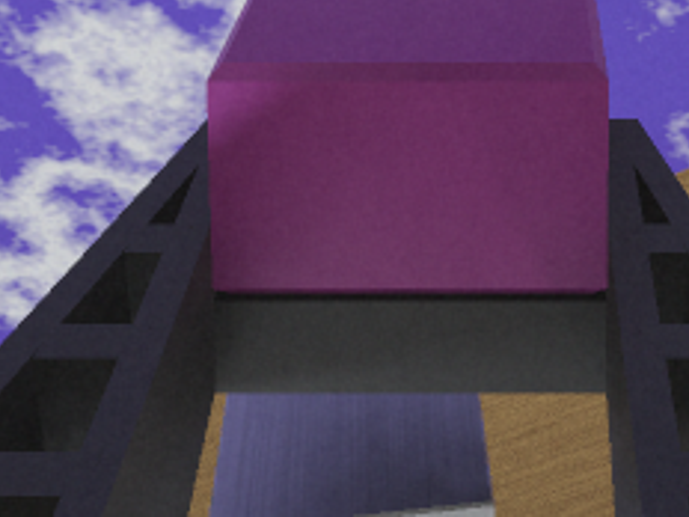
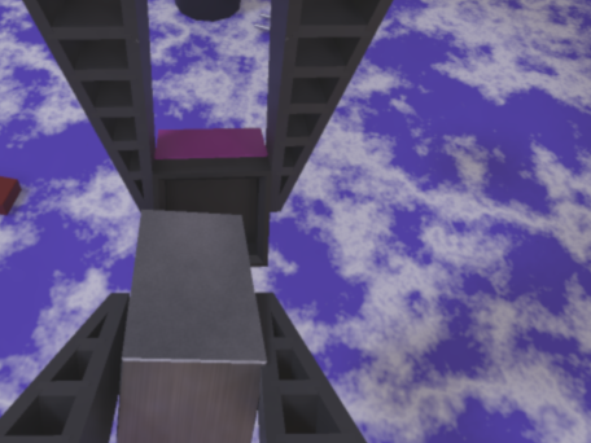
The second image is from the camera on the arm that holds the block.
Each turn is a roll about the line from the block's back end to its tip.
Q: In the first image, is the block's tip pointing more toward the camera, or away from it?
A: Toward
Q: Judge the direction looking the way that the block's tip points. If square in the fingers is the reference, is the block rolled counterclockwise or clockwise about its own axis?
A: Clockwise
